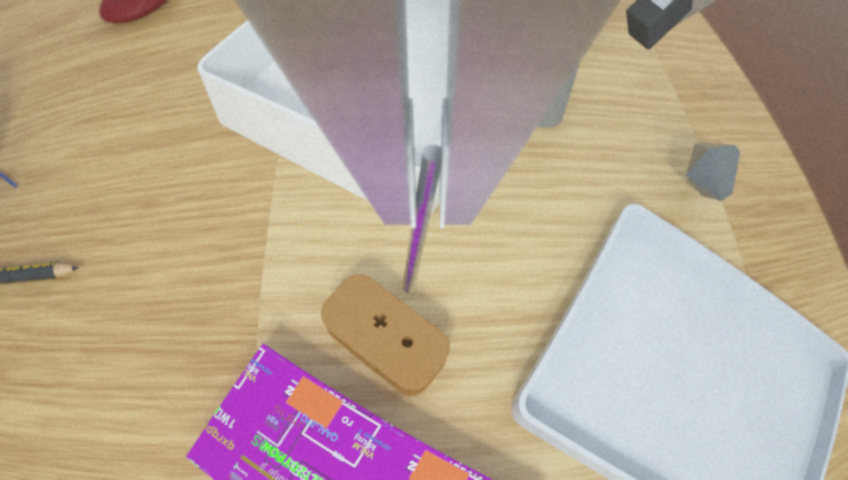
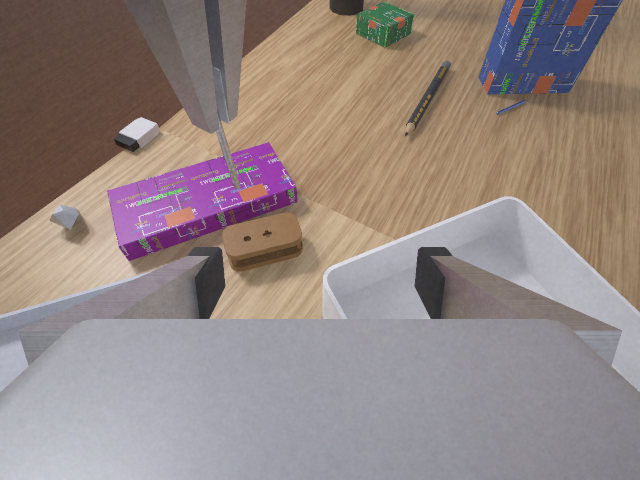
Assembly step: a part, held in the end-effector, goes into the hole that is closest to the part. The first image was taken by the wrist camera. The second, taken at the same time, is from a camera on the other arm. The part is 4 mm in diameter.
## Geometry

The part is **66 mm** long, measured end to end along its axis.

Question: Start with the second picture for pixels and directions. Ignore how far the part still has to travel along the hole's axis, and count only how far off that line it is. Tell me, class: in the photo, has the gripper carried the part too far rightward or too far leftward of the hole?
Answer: It has carried it too far rightward.
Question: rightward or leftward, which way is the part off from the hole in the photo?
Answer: rightward
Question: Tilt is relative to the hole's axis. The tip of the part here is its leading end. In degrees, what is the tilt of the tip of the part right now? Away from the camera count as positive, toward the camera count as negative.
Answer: +2°
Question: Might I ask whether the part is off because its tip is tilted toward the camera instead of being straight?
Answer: No
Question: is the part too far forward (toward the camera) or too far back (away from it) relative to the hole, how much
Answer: too far forward, 1.9 mm
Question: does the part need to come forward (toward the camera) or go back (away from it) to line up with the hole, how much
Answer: back, 1.9 mm
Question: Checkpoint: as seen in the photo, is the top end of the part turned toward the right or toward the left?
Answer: left
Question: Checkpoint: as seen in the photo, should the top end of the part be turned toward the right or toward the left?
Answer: right
